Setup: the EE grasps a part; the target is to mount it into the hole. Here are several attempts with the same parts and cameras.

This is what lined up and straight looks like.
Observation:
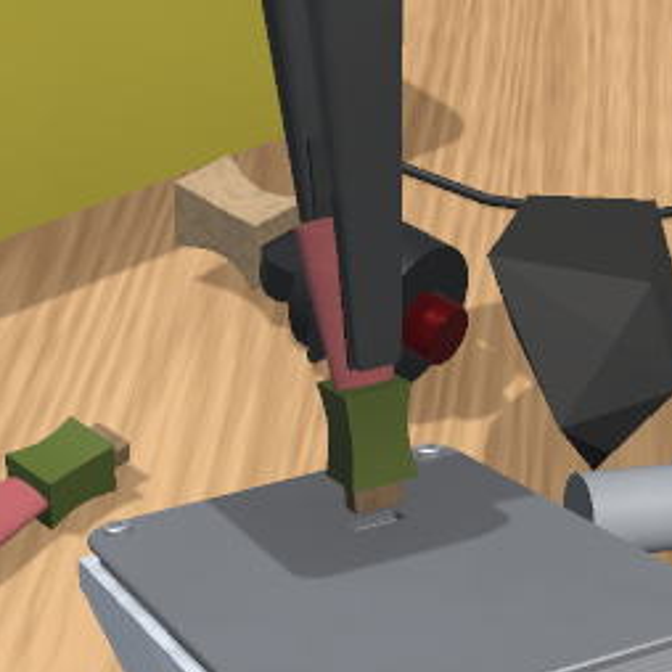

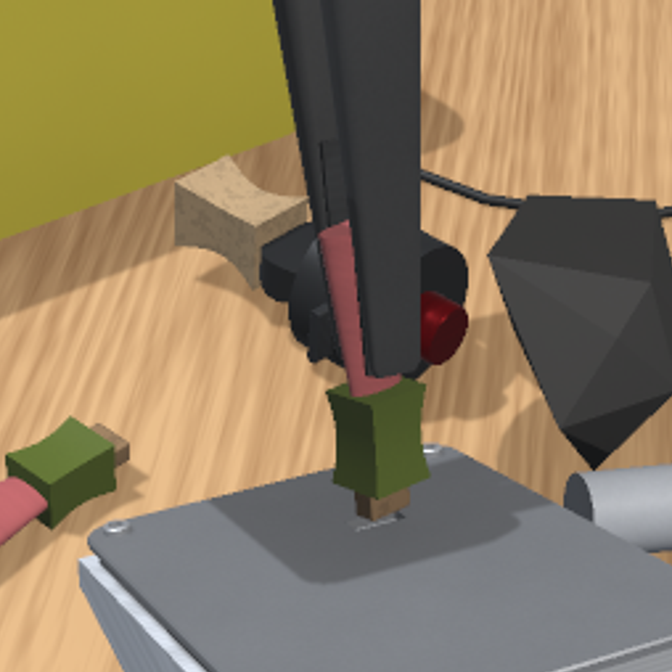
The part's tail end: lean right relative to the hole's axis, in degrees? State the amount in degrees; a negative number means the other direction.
1
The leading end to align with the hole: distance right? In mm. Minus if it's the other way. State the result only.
-1.4
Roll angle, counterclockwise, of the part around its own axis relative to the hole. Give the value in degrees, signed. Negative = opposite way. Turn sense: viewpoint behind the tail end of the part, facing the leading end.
17
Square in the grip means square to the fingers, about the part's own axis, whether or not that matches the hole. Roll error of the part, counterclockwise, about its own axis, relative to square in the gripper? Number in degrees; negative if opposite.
17
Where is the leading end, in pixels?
x=383, y=510
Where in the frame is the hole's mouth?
x=375, y=519
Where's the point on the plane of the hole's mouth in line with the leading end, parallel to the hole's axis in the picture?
x=384, y=524
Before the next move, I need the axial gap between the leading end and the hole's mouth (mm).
2.6 mm

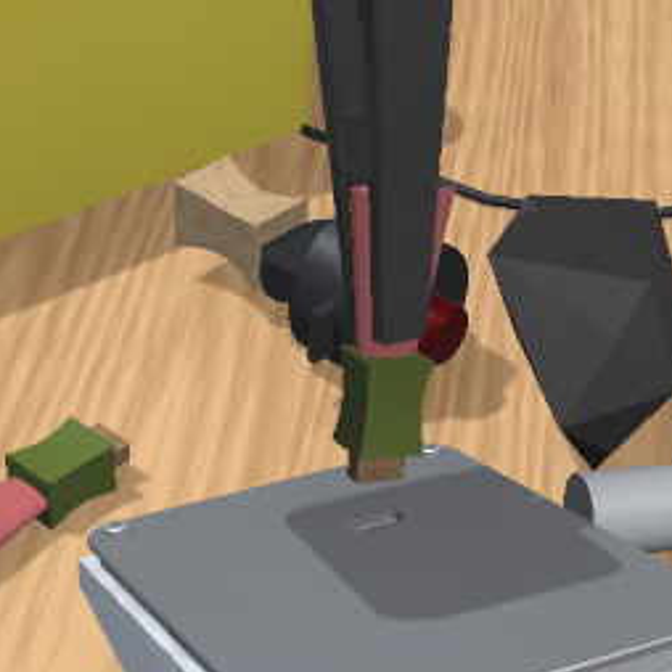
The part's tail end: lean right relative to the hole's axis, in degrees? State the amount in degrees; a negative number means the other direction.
10
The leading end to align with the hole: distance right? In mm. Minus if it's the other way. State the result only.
-0.4
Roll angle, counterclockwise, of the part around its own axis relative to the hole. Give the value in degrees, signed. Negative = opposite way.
0
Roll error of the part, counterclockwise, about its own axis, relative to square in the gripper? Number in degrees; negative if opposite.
-1
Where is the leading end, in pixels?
x=374, y=477
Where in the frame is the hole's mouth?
x=375, y=519
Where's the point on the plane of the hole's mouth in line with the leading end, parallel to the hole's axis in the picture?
x=377, y=511
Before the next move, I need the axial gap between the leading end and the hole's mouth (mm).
6.1 mm

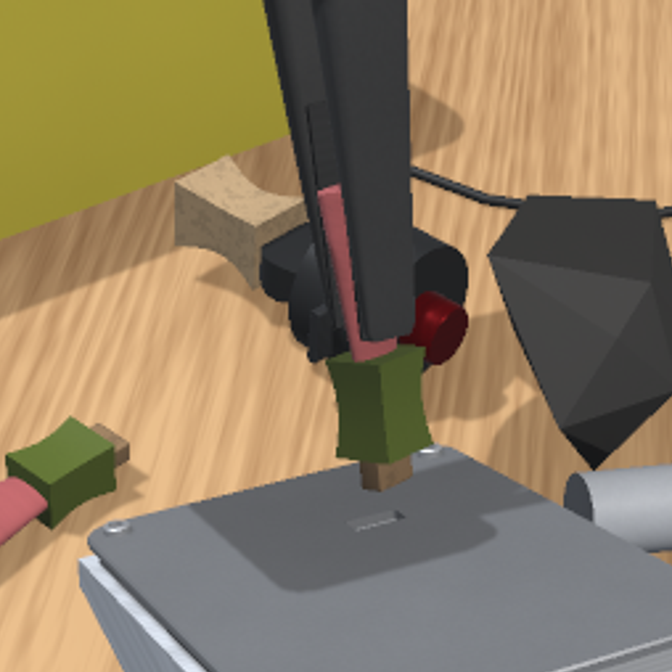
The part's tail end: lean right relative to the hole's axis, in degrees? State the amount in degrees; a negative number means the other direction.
-1
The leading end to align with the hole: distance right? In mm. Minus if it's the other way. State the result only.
-2.5
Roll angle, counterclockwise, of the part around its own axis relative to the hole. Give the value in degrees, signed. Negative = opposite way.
26
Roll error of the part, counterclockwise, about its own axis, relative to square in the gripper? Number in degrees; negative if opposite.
26
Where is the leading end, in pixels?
x=387, y=483
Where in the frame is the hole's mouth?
x=375, y=519
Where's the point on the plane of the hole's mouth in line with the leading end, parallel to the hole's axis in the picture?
x=391, y=528
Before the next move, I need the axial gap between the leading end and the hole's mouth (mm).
8.1 mm
